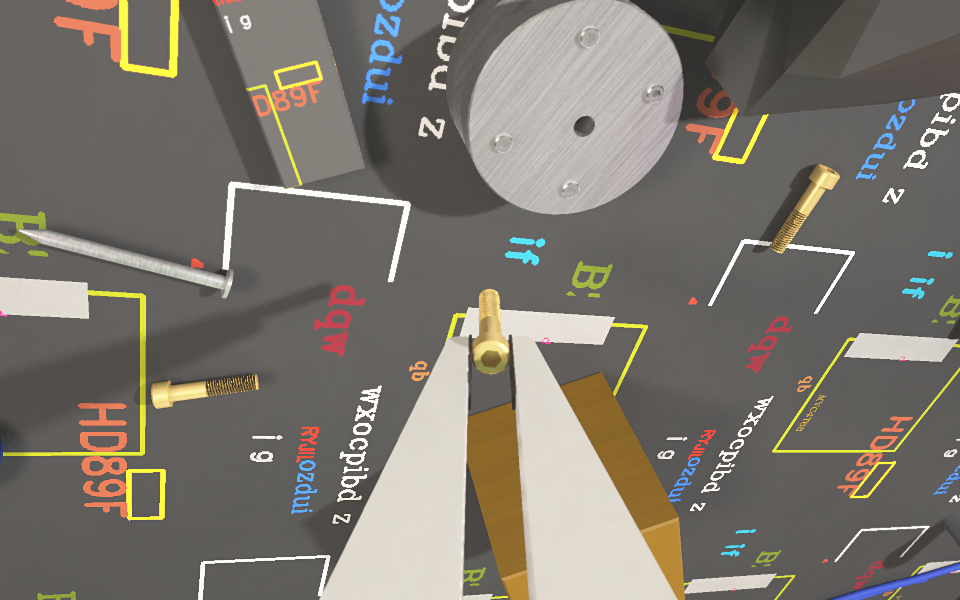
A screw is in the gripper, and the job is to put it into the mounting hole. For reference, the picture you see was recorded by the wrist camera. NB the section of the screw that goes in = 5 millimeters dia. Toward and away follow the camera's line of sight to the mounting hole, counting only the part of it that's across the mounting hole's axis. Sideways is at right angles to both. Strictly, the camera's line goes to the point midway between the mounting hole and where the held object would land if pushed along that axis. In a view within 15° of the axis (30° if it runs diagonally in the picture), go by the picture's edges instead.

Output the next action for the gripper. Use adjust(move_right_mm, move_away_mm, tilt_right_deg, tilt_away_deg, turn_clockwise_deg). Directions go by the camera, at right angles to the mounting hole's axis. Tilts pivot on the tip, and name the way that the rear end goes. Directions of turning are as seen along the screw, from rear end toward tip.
adjust(39.1, -16.8, 5, 18, 0)
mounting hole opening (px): (584, 126)
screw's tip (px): (489, 297)
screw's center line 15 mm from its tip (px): (490, 326)
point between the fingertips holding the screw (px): (490, 344)
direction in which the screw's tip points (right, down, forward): [0.00, -0.42, 0.91]
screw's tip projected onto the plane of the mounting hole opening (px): (473, 258)
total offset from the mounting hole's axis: 42.6 mm
